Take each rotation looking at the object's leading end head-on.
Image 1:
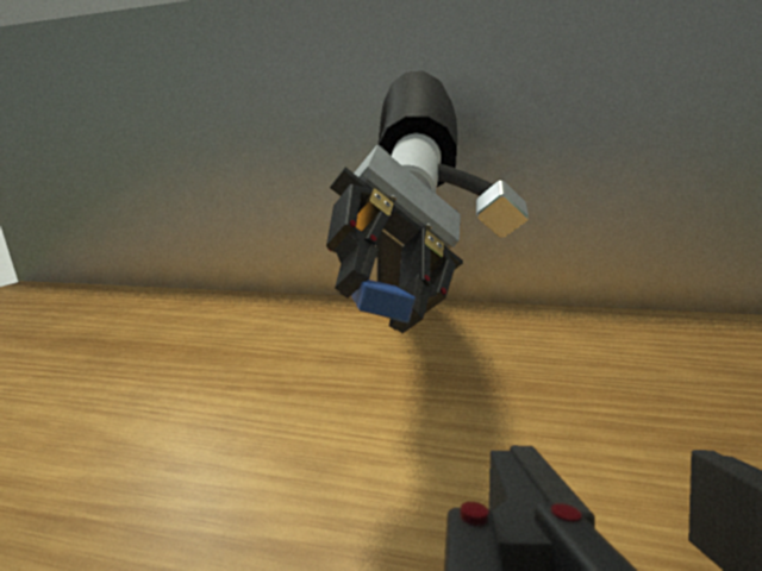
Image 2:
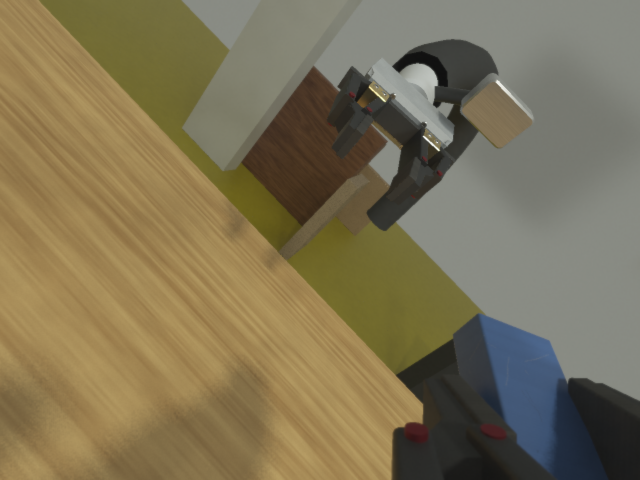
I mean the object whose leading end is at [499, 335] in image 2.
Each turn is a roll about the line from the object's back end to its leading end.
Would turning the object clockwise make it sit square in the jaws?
yes
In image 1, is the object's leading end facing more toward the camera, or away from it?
toward
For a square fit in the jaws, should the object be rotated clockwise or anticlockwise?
clockwise
